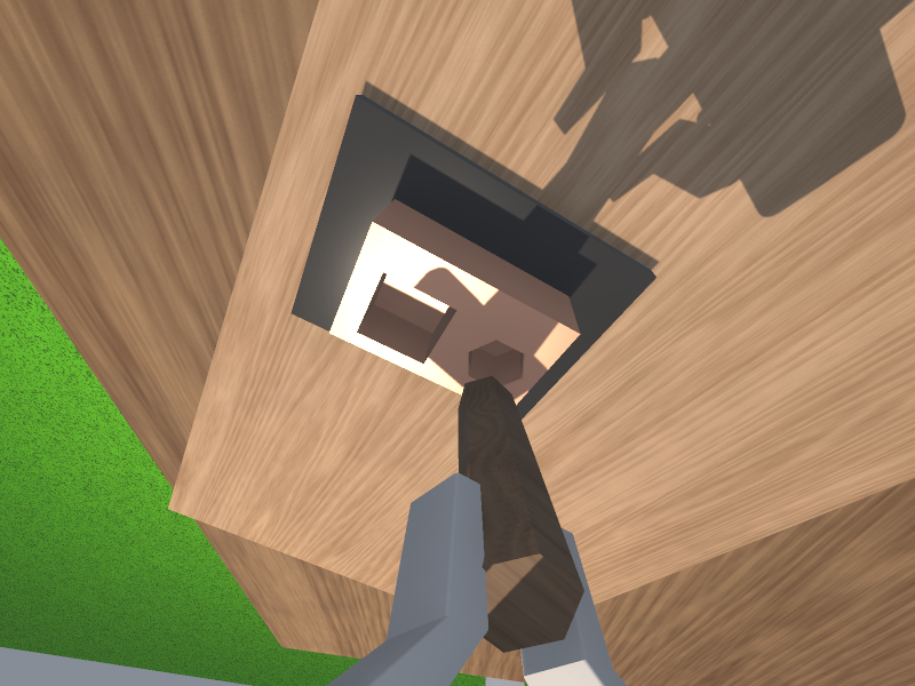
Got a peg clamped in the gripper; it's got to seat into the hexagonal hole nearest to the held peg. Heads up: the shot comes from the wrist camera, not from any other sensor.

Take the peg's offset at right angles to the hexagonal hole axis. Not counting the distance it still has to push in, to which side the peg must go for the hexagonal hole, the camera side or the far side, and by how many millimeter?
To the camera side, 6.1 mm.
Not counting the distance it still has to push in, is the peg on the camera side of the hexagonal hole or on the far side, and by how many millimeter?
On the far side, 6.1 mm.
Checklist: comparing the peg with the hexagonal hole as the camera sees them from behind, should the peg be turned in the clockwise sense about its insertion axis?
No
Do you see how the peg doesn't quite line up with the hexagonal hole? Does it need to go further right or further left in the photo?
It needs to go further right.
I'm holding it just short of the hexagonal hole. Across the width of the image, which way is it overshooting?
To the left.
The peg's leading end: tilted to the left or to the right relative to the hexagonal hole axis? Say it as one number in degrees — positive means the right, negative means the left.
-6
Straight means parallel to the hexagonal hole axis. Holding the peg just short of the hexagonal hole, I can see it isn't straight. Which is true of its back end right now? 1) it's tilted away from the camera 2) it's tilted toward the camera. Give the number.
2
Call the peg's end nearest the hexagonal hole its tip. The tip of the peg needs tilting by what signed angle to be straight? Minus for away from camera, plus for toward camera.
+20°
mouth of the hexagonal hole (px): [495, 366]
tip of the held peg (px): [484, 401]
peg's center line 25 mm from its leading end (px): [490, 433]
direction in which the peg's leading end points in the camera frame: [0.00, -0.25, 0.97]
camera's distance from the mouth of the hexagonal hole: 14.8 cm
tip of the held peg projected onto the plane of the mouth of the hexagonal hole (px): [486, 377]
